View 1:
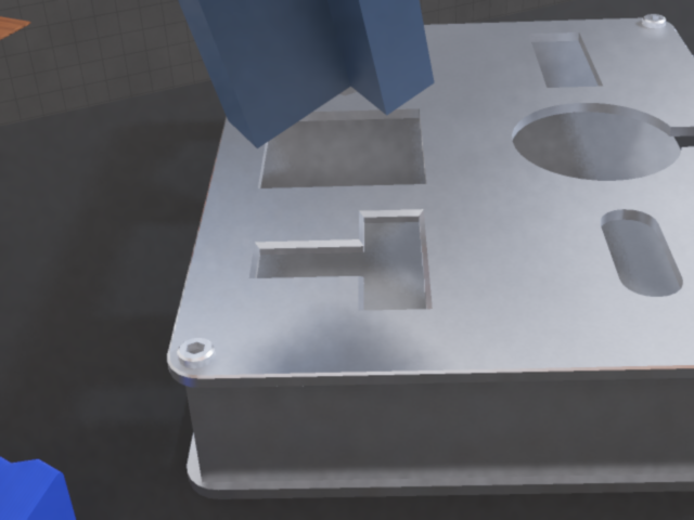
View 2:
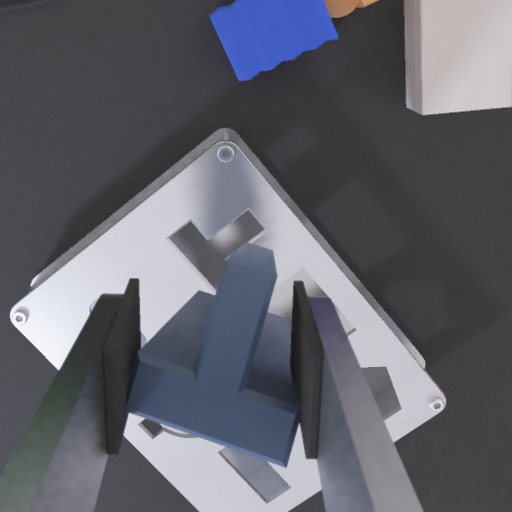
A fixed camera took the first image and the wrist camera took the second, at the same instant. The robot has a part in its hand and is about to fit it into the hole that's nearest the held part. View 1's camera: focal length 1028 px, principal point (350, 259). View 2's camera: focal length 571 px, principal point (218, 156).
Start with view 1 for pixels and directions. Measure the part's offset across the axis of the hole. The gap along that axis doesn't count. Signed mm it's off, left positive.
3.0 mm
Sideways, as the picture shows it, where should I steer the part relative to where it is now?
Further right
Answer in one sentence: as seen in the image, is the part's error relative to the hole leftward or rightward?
Its error is leftward.
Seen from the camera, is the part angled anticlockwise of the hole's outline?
Yes
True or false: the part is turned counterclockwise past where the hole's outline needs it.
True
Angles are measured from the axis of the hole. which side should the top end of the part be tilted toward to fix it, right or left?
right
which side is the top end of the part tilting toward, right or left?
left
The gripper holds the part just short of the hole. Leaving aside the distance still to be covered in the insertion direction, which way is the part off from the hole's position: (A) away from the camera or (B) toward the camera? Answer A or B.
A
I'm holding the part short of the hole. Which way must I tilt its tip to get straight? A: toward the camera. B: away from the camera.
A
